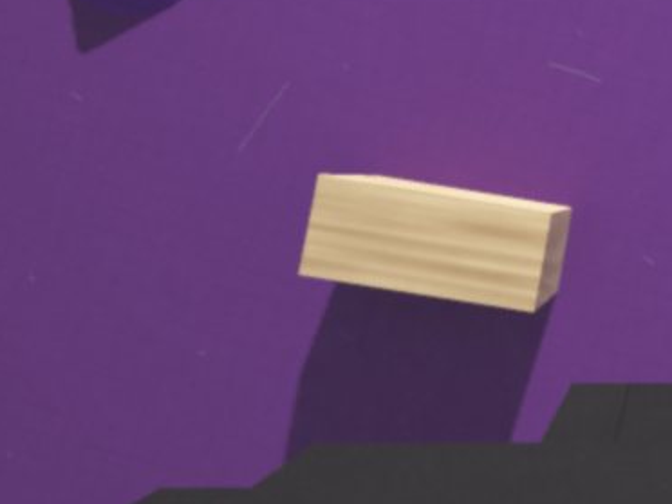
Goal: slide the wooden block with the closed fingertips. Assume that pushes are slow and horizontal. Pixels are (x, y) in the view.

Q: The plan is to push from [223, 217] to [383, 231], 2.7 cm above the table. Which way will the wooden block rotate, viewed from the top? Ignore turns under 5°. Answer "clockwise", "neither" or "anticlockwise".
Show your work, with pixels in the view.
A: In the view, it goes mostly right.
The center of mass is at [448, 237].
The push's line passes through the center of mass.
Pushing right, through the center of mass, slides it with almost no turn.
Answer: neither
